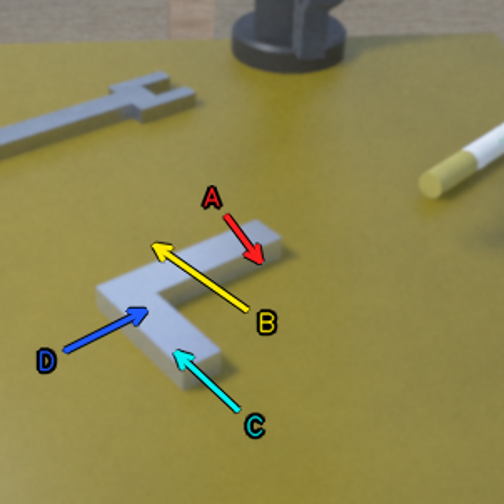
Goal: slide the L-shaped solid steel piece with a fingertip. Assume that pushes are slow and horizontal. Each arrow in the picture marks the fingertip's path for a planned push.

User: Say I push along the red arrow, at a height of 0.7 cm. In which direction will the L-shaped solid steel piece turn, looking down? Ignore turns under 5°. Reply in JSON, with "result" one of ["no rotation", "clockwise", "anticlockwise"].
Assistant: {"result": "clockwise"}
